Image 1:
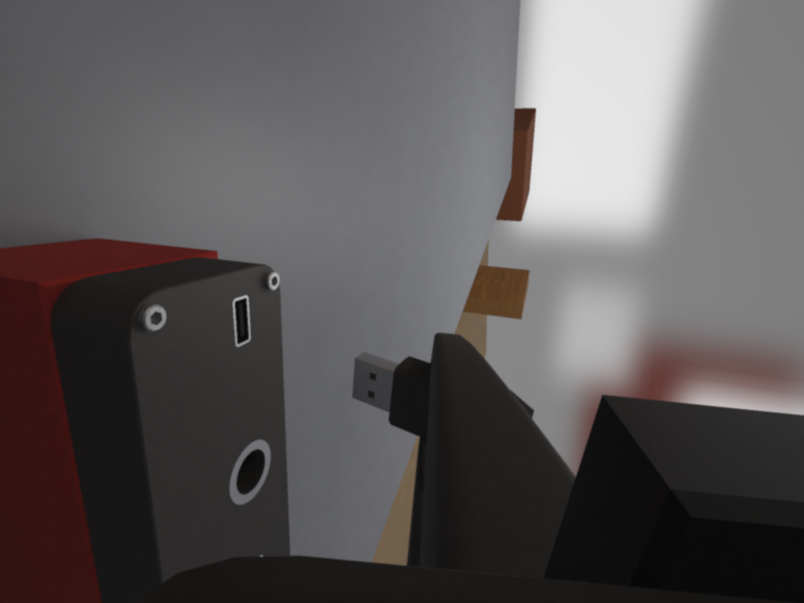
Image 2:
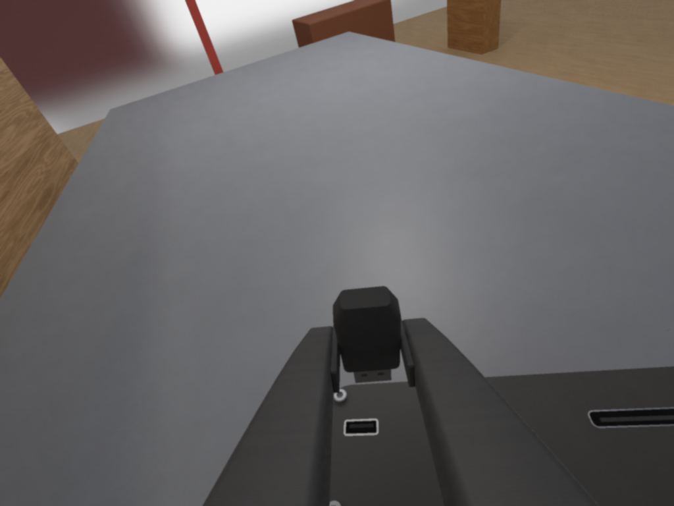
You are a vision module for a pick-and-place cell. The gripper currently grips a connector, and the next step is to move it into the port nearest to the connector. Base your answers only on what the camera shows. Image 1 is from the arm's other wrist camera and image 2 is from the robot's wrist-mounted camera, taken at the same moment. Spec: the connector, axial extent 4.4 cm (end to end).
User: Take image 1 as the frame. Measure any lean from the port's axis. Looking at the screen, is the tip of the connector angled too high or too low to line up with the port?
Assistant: Too high
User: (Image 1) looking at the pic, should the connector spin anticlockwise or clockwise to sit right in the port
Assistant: clockwise
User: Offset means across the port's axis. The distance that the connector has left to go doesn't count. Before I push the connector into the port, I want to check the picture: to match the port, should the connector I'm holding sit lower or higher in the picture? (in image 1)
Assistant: higher
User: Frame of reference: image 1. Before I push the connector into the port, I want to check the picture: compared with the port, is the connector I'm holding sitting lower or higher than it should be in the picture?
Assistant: lower
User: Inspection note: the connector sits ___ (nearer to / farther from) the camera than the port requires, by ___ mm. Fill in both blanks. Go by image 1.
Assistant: Farther from, 5.5 mm
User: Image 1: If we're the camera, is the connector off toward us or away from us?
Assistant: away from us
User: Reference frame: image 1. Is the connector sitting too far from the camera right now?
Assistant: Yes
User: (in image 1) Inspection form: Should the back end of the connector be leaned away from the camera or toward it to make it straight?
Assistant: The back end should be leaned 3° away from the camera.
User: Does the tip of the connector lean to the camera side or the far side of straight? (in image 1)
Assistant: It leans to the far side, by 3°.
